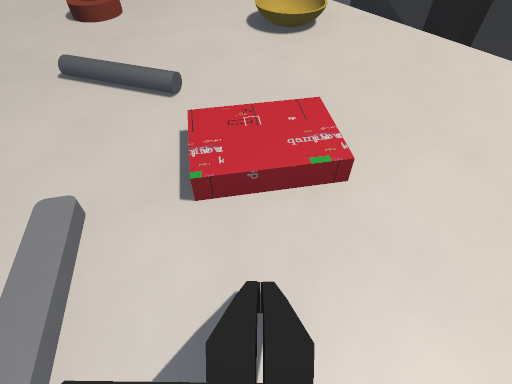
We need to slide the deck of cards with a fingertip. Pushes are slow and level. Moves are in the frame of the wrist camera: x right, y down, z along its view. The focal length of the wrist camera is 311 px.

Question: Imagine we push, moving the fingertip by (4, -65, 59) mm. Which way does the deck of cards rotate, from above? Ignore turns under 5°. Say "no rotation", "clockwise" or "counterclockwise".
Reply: no rotation

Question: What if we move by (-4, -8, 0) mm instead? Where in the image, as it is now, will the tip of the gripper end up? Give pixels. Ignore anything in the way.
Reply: (251, 273)
